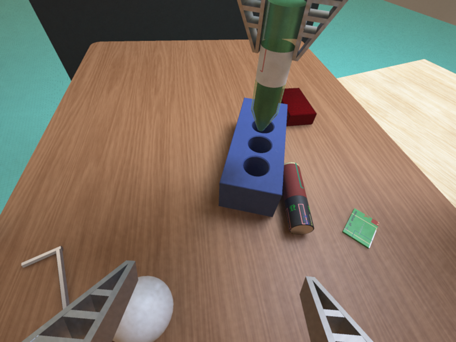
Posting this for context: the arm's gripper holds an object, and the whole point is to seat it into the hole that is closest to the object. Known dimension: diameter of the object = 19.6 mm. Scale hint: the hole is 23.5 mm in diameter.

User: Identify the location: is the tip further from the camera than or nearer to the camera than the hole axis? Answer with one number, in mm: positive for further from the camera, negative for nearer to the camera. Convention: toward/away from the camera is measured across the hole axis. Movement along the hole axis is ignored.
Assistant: 4.4
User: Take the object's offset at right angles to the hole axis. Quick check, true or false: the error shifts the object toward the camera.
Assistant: False
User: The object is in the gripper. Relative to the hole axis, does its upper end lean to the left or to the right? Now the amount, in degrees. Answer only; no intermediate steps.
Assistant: 0°
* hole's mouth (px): (256, 165)
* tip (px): (260, 129)
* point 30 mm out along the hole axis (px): (261, 141)
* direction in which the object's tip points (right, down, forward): [-0.05, 0.63, 0.77]
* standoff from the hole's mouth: 38.0 mm
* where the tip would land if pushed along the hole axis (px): (253, 161)
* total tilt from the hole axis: 0°
